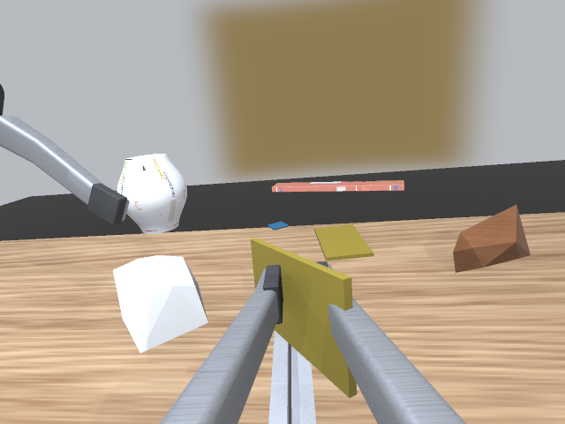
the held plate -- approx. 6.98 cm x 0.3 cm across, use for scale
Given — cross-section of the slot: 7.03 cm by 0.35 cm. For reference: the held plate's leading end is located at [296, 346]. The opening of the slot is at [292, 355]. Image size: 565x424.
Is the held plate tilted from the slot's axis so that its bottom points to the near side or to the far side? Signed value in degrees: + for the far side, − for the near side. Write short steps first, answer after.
Bottom at [296, 346]
30 mm back along its center line: [290, 274]
If it were straight, that would be at [290, 279]
The difference has a component of 5.5 px to the far side
At about 1.26 px/mm, that's 5.5 / 1.26 = 4.4 mm
Its rear end leans asin(4.4 / 30) = 8° that way, so its bottom points to the near side
=> -8
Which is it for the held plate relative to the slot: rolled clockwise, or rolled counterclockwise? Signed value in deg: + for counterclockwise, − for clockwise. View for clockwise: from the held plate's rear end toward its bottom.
30
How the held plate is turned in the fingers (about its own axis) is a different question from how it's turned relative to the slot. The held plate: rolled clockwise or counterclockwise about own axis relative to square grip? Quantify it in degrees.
30° counterclockwise
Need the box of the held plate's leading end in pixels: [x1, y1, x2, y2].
[257, 313, 357, 398]
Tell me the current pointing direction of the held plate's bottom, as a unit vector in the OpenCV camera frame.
[0.08, 0.99, 0.15]
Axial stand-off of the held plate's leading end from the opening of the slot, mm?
4.9 mm
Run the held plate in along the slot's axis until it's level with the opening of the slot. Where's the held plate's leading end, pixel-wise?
[297, 356]
